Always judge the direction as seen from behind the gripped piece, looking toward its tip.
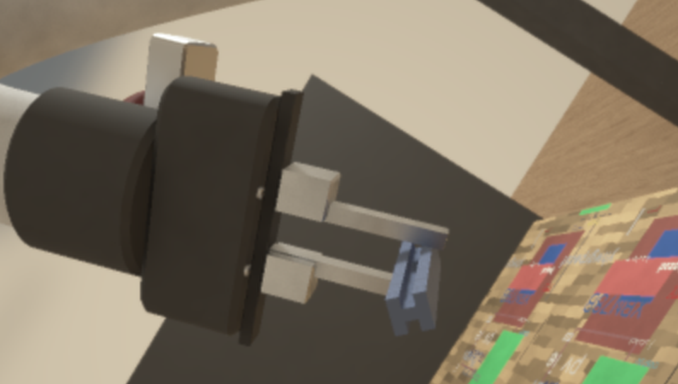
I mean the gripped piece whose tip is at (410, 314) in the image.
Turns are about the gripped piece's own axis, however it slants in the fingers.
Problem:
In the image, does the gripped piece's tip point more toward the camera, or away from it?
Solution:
toward

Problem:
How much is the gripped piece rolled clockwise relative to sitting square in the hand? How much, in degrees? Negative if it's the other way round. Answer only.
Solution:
28.7
